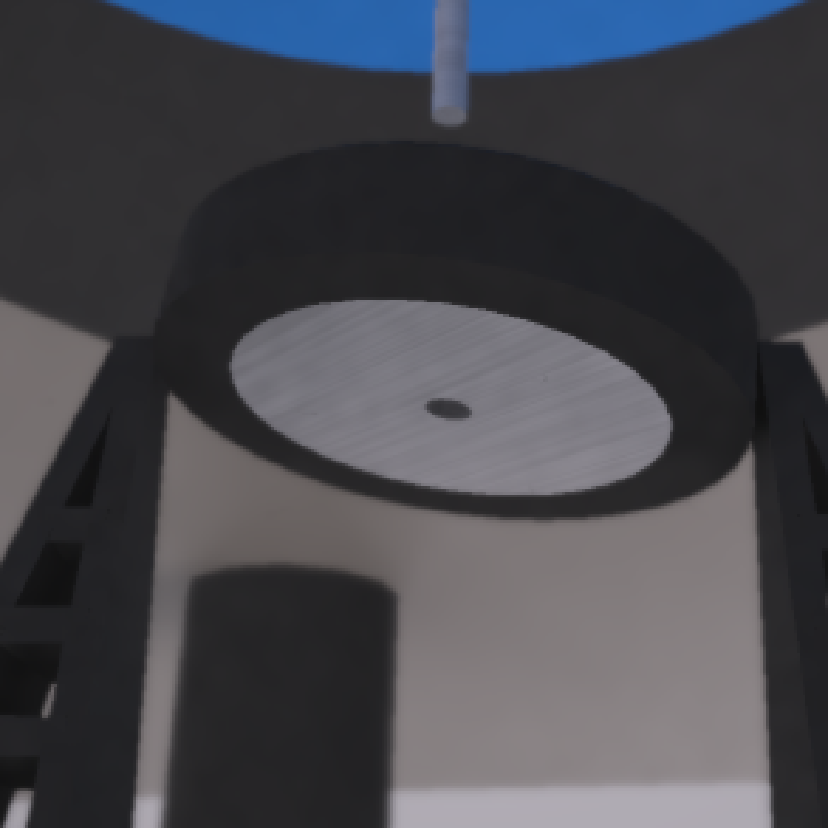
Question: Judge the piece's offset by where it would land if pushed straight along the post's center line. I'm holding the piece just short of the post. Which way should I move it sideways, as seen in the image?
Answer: Left.
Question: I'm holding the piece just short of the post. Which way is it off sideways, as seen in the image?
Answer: Right.
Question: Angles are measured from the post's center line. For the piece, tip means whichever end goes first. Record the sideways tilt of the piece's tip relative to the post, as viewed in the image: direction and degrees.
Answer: Right, 7°
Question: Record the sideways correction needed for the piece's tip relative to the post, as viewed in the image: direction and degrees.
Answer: Left, 7°
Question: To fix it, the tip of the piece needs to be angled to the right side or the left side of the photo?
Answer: It needs to be angled to the left side.
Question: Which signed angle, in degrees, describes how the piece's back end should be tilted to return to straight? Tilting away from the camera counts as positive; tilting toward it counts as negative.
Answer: +2°
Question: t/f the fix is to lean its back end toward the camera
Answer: false
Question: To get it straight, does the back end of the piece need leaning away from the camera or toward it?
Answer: Away from the camera
